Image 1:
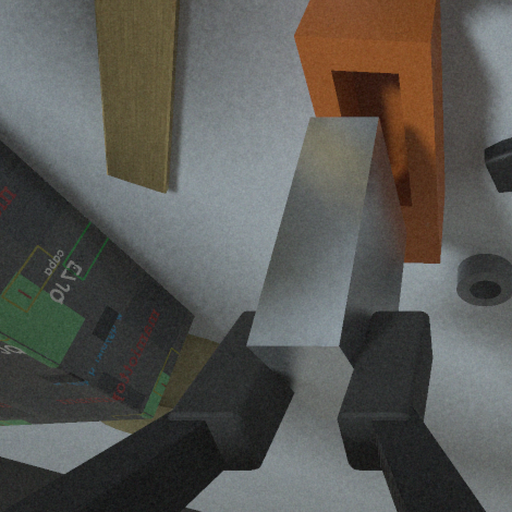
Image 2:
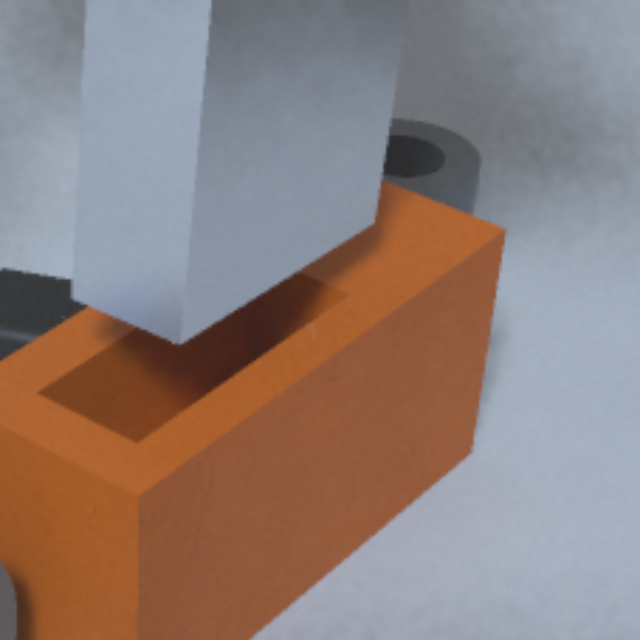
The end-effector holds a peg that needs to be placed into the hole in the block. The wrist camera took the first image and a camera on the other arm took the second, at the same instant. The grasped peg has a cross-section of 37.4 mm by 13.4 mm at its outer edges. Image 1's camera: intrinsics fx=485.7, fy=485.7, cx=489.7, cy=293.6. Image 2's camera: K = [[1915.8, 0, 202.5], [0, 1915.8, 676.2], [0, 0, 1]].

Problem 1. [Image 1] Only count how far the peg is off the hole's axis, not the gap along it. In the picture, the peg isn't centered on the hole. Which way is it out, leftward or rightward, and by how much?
Leftward, 0.9 mm
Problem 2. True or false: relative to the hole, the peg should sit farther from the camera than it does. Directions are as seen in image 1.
False
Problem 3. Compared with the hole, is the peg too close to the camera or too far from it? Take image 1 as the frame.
Too far
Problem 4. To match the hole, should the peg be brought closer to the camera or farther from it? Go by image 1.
Closer
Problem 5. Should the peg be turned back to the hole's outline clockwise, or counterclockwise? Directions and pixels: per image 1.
clockwise
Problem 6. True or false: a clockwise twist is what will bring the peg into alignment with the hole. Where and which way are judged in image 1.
True
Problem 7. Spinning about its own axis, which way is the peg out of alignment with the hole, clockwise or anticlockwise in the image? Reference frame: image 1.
It's out anticlockwise.
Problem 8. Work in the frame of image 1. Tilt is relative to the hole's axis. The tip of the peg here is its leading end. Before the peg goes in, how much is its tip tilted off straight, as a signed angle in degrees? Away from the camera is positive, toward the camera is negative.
-5°
